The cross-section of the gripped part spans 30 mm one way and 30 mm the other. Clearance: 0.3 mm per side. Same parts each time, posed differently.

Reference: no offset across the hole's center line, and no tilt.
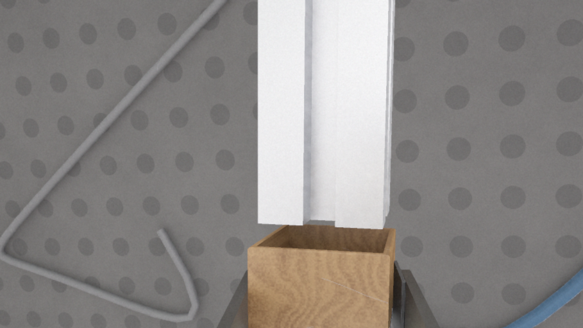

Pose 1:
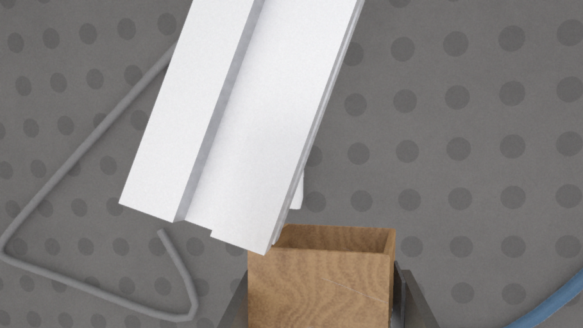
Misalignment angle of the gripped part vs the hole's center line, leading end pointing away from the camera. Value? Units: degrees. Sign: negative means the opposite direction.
-4
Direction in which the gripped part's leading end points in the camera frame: [-0.34, 0.94, -0.02]
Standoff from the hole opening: 6.7 mm

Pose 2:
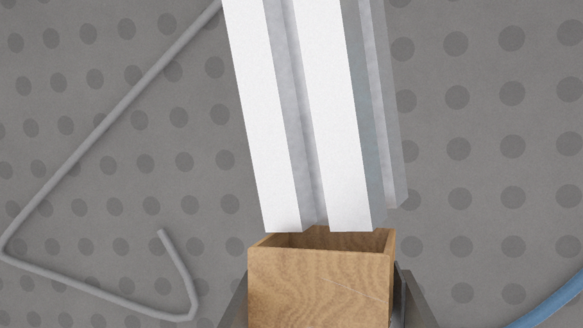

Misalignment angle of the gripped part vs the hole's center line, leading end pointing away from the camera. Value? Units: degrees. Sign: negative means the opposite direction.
6
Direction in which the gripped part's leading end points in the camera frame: [0.16, 0.97, 0.19]
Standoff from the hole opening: 5.6 mm

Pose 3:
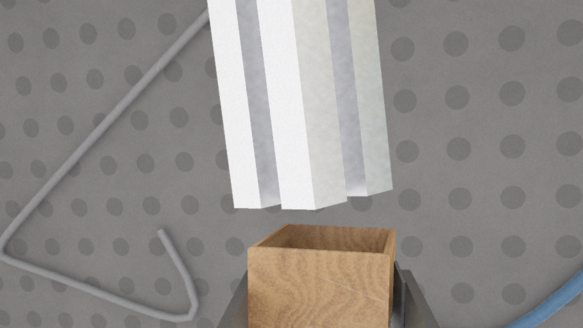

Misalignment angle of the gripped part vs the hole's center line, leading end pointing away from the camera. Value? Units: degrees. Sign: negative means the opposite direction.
0
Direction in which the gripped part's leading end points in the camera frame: [0.11, 0.99, 0.09]
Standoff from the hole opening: 10.2 mm

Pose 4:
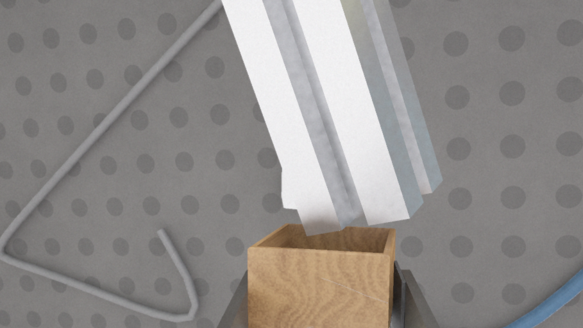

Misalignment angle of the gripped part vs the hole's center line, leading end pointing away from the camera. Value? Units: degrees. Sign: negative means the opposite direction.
5
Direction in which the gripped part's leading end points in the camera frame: [0.32, 0.93, 0.16]
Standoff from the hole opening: 7.4 mm

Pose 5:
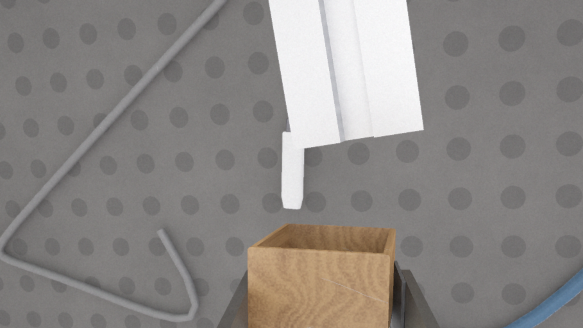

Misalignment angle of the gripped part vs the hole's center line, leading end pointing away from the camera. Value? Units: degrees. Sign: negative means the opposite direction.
2
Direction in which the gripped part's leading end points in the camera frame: [0.16, 0.98, 0.12]
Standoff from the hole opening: 26.8 mm

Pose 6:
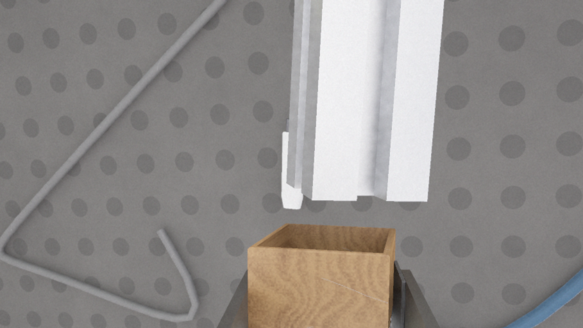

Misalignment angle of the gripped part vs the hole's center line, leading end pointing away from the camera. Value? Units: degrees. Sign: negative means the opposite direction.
1
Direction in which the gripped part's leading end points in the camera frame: [-0.06, 0.99, 0.12]
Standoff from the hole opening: 11.9 mm

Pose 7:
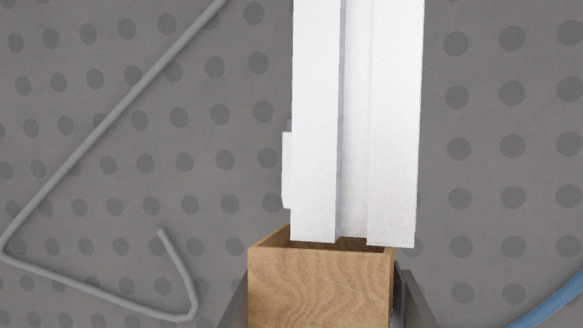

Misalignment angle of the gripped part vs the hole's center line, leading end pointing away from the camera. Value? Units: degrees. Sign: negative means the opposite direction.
0
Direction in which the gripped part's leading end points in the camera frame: [-0.02, 0.99, 0.10]
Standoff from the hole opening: 1.0 mm
